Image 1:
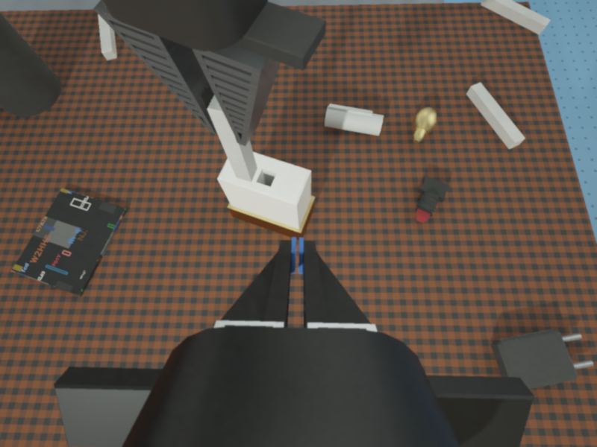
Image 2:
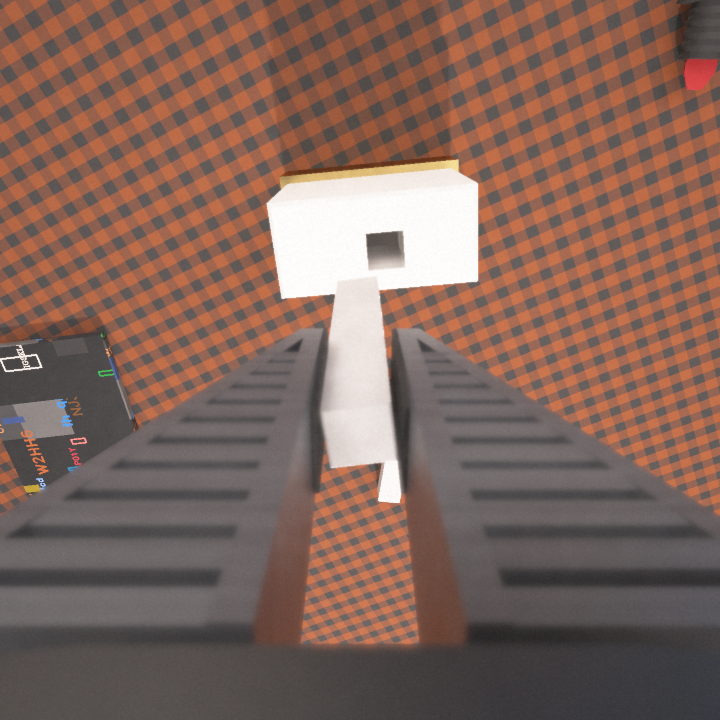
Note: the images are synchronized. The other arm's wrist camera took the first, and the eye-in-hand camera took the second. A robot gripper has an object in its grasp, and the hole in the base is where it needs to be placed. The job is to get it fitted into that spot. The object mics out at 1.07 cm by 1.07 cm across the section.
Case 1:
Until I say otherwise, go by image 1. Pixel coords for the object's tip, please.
(246, 173)
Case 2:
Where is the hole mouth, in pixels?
(266, 177)
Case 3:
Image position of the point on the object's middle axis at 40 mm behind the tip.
(234, 138)
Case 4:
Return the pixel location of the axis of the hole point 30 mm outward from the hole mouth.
(260, 155)
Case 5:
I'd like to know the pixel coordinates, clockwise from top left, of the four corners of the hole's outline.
(262, 168), (276, 173), (270, 186), (255, 182)
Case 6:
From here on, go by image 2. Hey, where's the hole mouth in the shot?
(385, 250)
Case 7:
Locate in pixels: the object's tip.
(359, 297)
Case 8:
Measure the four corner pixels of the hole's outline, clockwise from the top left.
(365, 233), (403, 230), (405, 267), (368, 271)
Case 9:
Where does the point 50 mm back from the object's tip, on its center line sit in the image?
(359, 379)
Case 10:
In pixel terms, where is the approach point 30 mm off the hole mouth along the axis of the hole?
(391, 279)
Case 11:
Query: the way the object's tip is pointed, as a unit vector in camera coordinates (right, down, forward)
[0.00, -0.41, 0.91]
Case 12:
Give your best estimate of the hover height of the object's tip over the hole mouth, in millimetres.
16 mm
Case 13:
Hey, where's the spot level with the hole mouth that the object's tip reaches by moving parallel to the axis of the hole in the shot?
(359, 280)
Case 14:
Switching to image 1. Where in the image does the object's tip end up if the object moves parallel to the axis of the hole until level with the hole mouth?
(250, 184)
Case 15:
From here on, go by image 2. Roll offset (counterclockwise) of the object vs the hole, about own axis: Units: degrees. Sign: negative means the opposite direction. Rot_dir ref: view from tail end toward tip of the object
+2
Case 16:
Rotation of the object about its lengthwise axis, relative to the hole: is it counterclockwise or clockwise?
Counterclockwise
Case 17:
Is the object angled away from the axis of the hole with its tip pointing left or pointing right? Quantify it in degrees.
0 degrees
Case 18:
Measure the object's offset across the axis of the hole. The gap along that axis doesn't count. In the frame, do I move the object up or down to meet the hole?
up
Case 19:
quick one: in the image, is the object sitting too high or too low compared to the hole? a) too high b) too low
b
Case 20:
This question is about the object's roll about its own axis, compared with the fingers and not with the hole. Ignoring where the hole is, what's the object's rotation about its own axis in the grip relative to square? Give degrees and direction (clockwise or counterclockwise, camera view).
8° counterclockwise
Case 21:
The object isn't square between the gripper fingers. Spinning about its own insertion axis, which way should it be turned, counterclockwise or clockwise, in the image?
clockwise
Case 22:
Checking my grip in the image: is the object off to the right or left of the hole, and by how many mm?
Left, 7 mm
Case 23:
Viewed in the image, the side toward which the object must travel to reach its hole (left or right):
Right
